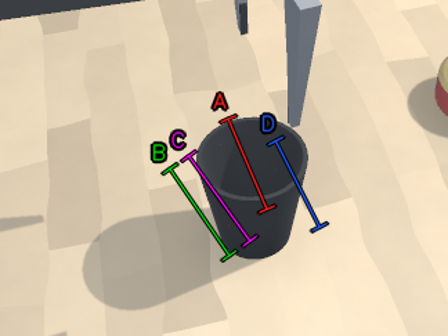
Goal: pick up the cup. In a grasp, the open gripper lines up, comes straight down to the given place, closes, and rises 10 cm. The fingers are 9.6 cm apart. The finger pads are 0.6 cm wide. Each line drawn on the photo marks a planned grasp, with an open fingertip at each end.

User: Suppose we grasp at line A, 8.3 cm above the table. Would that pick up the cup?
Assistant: Yes
